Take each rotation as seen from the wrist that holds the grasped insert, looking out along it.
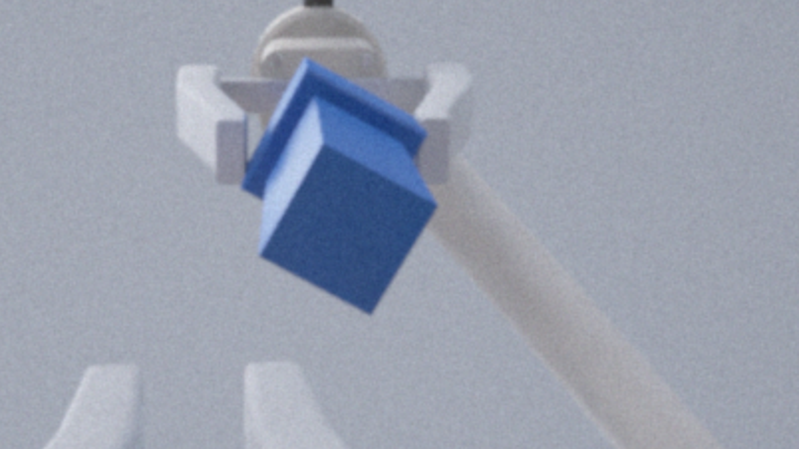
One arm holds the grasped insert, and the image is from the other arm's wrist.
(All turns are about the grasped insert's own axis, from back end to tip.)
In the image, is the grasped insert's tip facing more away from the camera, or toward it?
Toward

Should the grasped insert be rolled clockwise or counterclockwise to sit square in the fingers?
Clockwise
